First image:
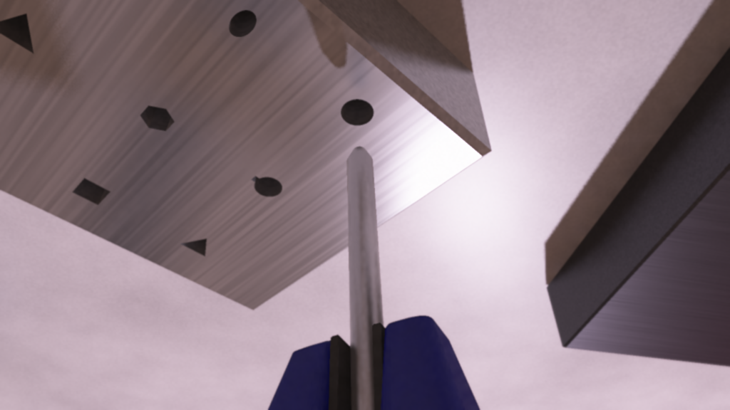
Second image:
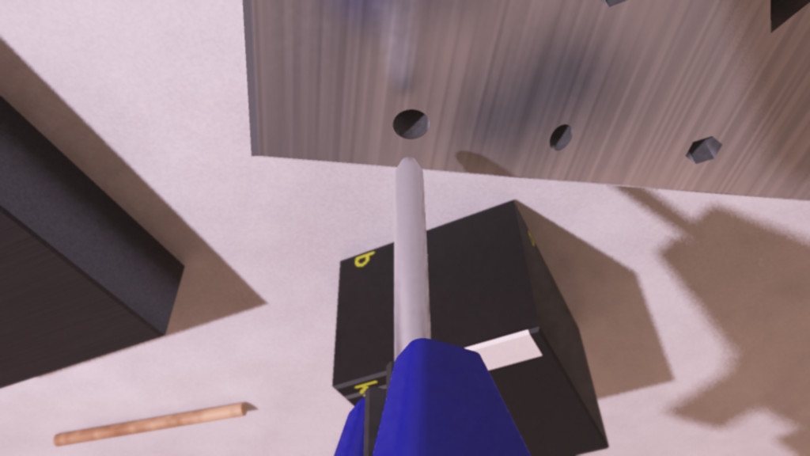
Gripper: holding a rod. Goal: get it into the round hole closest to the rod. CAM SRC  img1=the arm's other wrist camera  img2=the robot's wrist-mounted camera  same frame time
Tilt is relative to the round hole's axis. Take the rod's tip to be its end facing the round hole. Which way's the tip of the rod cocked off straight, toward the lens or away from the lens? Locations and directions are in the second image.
Toward
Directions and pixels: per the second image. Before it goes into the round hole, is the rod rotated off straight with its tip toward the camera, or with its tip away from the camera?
It's rotated with its tip toward the camera.
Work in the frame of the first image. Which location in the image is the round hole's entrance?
x=357, y=112
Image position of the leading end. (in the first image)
x=359, y=151
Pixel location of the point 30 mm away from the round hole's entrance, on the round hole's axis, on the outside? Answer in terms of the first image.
x=356, y=253
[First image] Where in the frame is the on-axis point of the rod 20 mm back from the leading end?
x=363, y=249
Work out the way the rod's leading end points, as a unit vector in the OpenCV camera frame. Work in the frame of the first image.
[-0.03, -0.71, 0.70]
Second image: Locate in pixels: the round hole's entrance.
x=411, y=124
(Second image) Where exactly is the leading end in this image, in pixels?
x=408, y=162
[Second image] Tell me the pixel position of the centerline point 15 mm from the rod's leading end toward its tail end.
x=410, y=243
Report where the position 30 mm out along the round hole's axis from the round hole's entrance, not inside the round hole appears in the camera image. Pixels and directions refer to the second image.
x=418, y=278
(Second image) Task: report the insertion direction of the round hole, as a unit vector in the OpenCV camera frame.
[-0.02, -0.71, 0.70]
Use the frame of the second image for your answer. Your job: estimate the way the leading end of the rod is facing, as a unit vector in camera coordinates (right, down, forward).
[-0.01, -0.74, 0.68]
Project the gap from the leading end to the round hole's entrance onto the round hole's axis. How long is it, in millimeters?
9.2 mm
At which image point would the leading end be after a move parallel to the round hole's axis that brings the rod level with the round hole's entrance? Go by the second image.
x=407, y=123
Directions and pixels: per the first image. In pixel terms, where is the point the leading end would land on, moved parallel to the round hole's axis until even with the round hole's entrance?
x=359, y=115
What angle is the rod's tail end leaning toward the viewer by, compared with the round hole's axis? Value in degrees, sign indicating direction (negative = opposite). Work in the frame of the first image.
1
